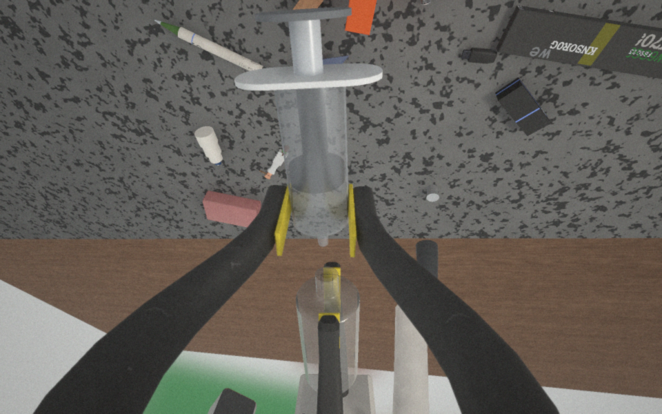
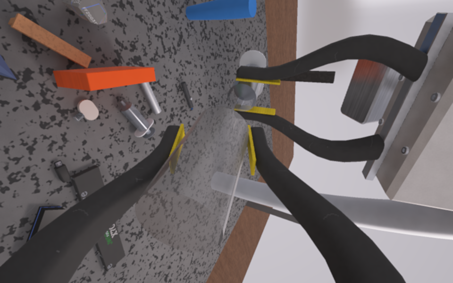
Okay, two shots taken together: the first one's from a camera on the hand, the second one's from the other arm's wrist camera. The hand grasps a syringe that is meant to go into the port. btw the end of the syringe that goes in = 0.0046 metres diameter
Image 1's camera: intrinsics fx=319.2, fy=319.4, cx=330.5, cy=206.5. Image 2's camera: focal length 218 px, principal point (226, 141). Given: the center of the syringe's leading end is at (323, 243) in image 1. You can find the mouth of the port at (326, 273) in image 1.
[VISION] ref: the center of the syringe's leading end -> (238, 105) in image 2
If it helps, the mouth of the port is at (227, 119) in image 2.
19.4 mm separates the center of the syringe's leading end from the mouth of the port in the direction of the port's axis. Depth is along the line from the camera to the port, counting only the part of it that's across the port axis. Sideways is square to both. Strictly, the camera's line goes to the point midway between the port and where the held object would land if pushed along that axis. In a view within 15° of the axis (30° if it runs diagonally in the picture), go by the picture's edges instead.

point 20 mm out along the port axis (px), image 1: (324, 237)
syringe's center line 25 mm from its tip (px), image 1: (318, 188)
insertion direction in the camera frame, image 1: [0.03, 0.84, 0.55]
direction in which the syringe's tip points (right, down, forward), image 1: [0.05, 0.83, 0.56]
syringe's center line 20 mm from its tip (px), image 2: (243, 93)
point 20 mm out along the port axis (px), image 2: (234, 105)
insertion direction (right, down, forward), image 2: [-0.22, 0.54, -0.81]
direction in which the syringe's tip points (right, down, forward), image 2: [-0.23, 0.56, -0.80]
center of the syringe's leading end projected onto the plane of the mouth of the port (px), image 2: (232, 118)
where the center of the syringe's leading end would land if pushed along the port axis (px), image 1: (325, 278)
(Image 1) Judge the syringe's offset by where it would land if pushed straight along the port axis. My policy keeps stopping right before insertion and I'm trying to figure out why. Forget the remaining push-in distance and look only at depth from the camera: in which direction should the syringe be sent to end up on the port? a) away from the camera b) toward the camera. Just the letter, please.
a
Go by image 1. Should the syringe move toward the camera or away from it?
away
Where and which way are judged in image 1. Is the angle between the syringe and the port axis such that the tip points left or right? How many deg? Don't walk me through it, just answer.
1° right
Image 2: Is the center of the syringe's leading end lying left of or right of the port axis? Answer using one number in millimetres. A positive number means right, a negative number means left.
2.4
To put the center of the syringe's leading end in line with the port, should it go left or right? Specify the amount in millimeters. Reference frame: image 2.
2.4 mm left
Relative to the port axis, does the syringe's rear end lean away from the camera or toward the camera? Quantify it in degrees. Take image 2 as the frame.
2° toward
